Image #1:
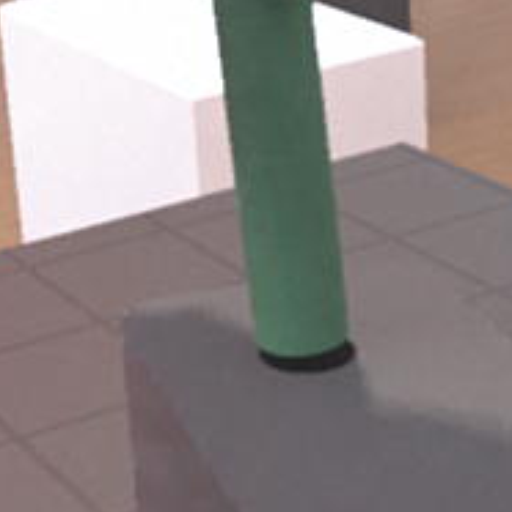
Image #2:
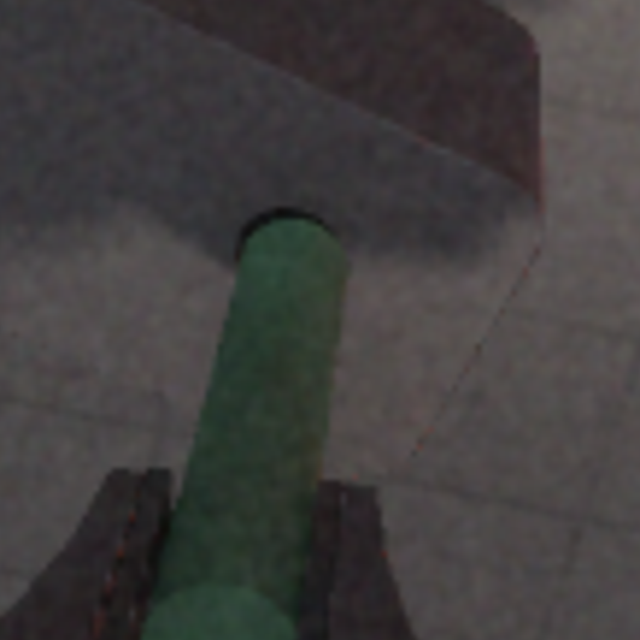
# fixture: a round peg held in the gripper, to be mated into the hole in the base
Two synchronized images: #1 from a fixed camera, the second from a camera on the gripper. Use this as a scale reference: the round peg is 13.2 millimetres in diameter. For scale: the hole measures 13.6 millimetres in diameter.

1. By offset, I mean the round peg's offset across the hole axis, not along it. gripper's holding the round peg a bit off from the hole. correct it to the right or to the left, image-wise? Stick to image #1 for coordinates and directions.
to the right
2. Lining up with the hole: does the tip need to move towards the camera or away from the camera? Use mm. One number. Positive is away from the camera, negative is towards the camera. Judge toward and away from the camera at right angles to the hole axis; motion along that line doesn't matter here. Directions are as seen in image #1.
-1
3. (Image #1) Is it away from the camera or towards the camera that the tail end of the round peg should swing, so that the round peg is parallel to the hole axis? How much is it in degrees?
away, 1 degree
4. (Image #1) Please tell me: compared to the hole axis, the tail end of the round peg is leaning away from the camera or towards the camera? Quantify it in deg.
towards, 1 degree
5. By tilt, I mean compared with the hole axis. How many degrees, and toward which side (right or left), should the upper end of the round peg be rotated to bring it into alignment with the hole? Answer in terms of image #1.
3° to the right
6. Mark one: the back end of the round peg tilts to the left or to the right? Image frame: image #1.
left
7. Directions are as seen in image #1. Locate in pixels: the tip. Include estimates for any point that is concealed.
(302, 333)
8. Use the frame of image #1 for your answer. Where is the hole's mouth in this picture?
(307, 352)
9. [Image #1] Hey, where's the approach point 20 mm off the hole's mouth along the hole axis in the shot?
(300, 219)
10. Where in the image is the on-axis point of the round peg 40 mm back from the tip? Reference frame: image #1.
(269, 64)
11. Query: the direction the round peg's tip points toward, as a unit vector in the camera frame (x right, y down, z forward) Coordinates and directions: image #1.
[0.16, 0.93, 0.33]
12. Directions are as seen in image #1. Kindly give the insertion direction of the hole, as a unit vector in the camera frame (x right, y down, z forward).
[0.10, 0.94, 0.32]
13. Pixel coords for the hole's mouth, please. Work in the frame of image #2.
(288, 257)
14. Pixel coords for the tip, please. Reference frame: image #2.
(294, 268)
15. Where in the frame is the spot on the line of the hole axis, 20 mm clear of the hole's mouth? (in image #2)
(267, 344)
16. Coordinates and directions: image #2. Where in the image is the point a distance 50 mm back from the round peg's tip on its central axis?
(248, 503)
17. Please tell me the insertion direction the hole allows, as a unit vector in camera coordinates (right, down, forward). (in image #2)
[0.01, -0.51, 0.86]
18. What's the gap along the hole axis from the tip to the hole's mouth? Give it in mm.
2 mm
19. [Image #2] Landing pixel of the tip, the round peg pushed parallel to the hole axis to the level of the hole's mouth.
(296, 258)
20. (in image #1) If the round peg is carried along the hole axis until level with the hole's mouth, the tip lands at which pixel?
(303, 349)
